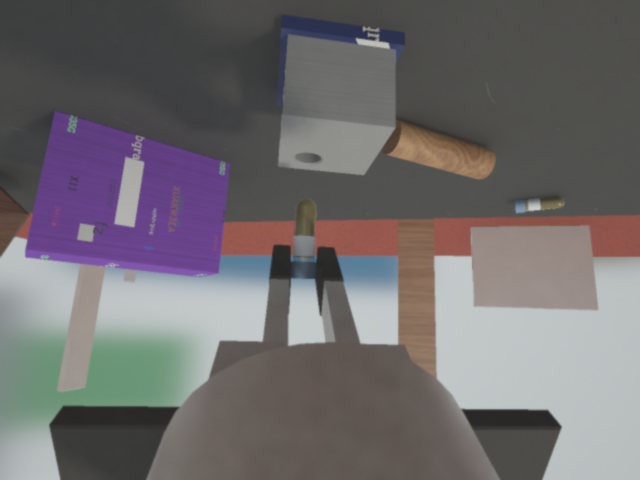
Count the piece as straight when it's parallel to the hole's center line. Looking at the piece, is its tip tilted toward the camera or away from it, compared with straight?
toward
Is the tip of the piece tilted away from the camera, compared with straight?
No
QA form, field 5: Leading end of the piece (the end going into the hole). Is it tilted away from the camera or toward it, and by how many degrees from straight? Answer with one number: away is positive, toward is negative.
-6.9°
